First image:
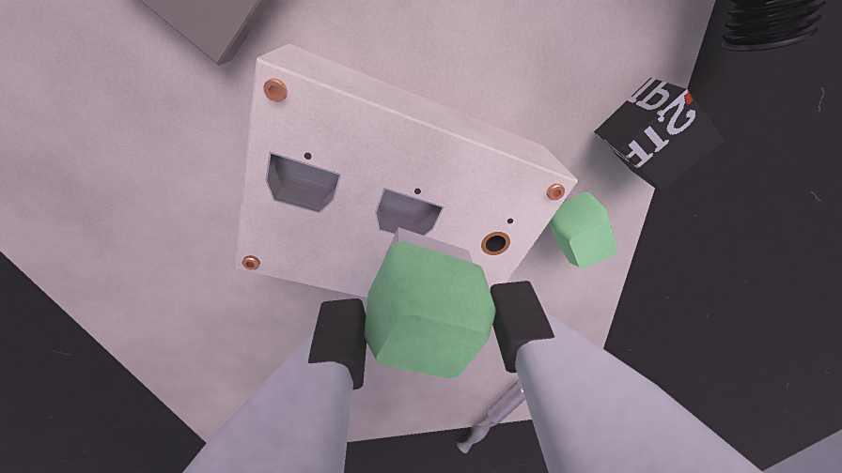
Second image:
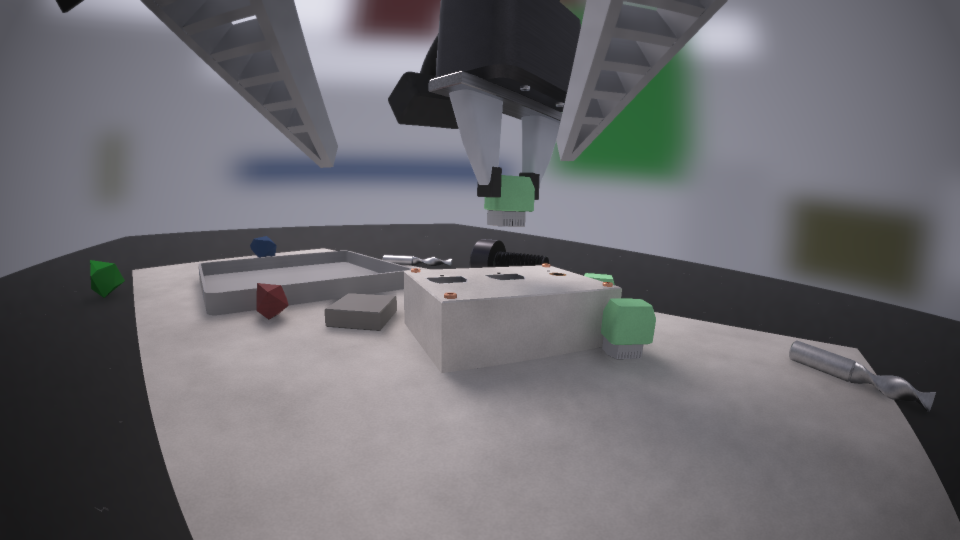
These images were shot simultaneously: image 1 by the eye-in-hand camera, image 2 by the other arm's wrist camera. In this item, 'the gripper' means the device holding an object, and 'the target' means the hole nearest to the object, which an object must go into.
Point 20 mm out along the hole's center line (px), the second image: x=508, y=239
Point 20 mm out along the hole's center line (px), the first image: x=408, y=255
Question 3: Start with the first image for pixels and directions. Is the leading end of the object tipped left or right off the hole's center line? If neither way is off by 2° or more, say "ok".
ok
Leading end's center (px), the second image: x=508, y=225
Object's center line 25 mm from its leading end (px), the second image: x=509, y=179
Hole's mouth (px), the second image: x=507, y=276
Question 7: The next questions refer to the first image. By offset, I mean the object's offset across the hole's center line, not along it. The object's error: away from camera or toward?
Toward the camera.
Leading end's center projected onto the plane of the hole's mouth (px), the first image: x=417, y=206
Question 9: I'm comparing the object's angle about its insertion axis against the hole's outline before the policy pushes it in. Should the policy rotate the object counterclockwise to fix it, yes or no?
Yes.
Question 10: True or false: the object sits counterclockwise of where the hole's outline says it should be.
False.
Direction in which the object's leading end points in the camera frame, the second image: [-0.04, 0.98, 0.17]
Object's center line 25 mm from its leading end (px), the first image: x=430, y=342
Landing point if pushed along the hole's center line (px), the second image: x=505, y=275
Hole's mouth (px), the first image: x=406, y=217
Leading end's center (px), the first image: x=422, y=260
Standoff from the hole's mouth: 27.0 mm
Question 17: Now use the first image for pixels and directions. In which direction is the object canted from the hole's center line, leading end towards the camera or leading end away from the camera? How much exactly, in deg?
0°
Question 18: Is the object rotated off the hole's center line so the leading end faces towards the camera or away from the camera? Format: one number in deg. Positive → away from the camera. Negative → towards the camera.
0
